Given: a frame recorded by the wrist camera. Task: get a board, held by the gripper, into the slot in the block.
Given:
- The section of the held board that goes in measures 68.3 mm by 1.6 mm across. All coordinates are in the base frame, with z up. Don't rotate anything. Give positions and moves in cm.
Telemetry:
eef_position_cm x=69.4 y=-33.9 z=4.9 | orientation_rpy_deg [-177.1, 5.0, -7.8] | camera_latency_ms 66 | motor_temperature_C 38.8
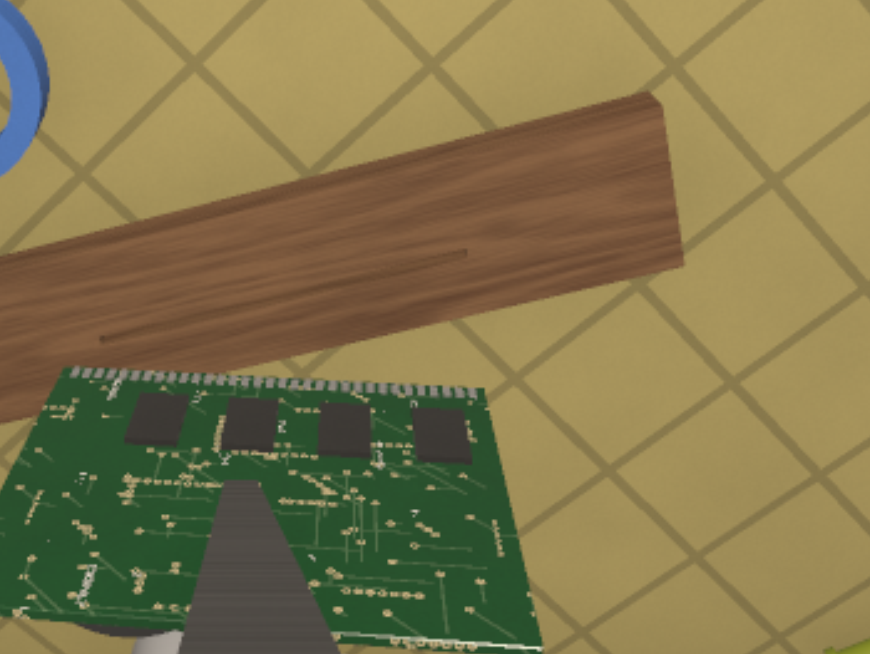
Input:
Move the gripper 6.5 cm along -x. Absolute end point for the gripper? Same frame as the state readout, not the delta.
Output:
x=62.9 y=-33.9 z=4.9

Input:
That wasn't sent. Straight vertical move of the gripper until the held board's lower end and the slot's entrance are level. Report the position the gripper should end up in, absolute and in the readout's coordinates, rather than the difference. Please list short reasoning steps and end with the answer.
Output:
Now at x=69.4 y=-33.9 z=4.9
Move by x=0.0 y=0.0 z=-2.5
x: 69.4 + 0.0 = 69.4
y: -33.9 + 0.0 = -33.9
z: 4.9 - 2.5 = 2.4
Final answer: x=69.4 y=-33.9 z=2.4
